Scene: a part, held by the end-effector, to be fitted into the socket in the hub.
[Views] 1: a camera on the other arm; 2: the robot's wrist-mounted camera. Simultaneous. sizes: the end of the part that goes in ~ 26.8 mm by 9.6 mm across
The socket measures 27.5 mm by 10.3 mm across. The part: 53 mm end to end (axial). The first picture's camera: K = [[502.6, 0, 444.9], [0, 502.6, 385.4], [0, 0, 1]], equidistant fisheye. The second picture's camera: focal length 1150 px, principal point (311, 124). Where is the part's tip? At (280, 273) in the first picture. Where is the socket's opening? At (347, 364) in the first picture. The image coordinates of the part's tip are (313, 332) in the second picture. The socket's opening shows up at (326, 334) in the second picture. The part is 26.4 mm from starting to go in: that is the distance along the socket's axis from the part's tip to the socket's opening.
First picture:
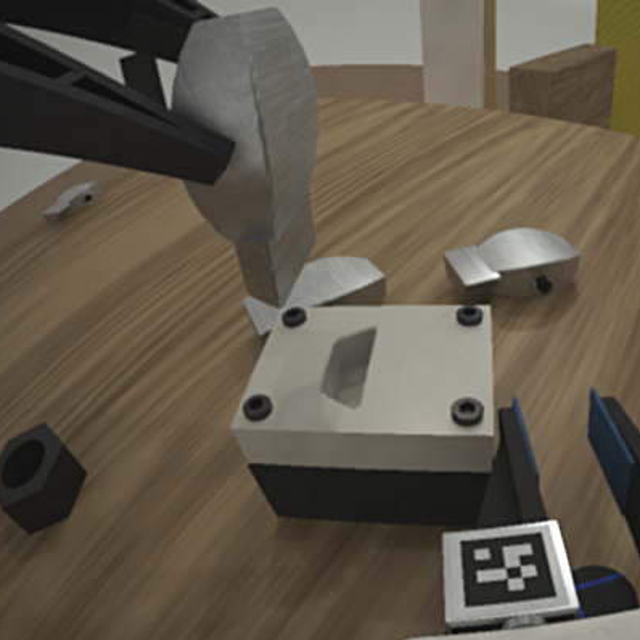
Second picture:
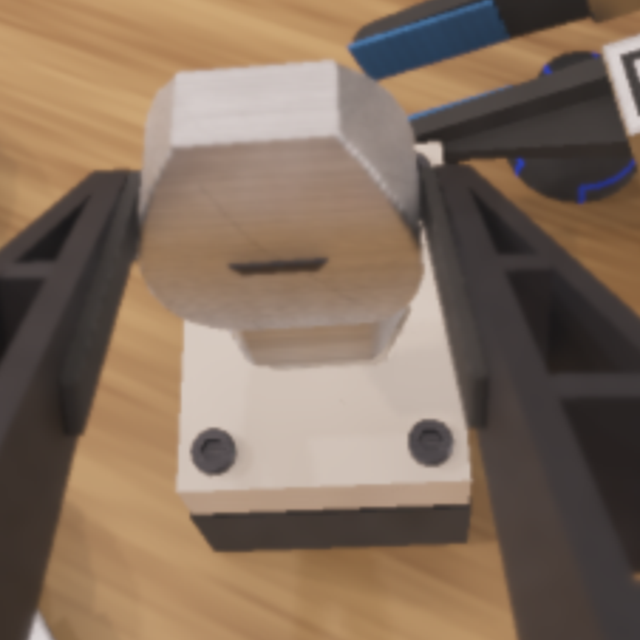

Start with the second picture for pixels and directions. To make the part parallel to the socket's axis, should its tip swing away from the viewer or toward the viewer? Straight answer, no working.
Away
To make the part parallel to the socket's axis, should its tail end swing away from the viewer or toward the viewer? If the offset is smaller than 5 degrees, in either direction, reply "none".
none
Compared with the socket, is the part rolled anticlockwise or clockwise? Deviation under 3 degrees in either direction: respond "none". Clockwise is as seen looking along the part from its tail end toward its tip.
none
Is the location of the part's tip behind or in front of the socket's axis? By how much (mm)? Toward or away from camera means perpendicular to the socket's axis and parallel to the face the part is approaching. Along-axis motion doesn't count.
10.2 mm in front
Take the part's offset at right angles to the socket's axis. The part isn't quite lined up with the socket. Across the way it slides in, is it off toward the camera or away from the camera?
toward
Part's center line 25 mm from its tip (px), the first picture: (258, 161)
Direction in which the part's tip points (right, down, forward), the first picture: [0.00, 0.71, 0.70]
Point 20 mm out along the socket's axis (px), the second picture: (315, 282)
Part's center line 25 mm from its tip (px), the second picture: (291, 243)
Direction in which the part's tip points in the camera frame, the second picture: [0.11, 0.56, 0.82]
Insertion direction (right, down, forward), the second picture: [0.09, 0.53, 0.84]
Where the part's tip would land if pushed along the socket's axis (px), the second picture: (328, 397)
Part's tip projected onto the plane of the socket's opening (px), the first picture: (306, 364)
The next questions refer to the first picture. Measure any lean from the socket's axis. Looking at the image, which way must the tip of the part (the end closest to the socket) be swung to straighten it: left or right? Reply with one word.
right
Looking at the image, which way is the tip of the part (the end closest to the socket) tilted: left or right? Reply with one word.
left
